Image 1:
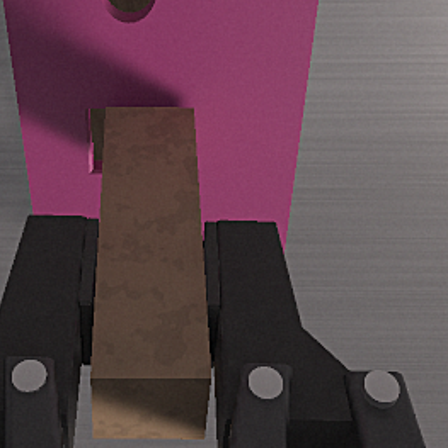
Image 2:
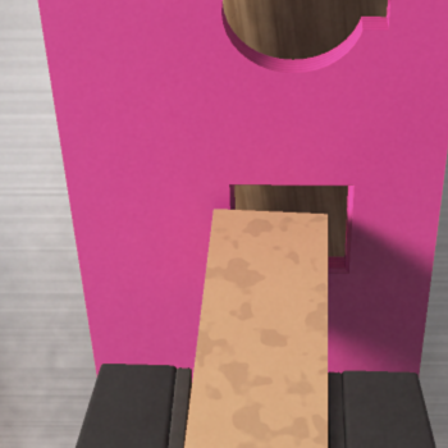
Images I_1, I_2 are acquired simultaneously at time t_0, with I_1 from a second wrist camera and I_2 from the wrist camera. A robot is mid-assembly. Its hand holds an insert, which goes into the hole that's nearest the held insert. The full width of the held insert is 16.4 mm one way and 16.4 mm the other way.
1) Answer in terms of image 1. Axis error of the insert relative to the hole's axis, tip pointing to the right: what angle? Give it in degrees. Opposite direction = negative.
-2

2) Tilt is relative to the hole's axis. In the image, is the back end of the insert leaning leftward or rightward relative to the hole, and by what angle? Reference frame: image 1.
Rightward, 2°

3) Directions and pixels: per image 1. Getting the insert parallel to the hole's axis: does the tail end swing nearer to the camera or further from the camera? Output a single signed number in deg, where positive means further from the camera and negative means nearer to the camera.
0

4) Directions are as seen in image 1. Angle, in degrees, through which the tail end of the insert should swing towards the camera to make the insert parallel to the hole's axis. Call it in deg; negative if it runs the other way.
0

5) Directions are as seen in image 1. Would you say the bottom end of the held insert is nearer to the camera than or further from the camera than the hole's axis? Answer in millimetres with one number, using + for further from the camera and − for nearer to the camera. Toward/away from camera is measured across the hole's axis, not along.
-3

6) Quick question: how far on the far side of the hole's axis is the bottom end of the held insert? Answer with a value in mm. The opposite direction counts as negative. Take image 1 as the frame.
-3
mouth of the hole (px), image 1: (132, 142)
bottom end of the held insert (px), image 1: (149, 138)
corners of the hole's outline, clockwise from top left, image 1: (87, 110), (175, 111), (175, 172), (92, 171)
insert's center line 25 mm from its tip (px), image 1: (149, 242)
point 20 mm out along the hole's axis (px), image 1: (128, 221)
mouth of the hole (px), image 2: (291, 230)
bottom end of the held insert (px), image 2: (269, 252)
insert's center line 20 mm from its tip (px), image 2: (262, 356)
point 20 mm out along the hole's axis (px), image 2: (291, 332)
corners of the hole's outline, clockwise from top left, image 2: (233, 187), (349, 188), (345, 271), (236, 270)
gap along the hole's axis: 2 mm
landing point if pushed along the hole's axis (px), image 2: (269, 244)
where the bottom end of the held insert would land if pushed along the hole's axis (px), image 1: (149, 132)
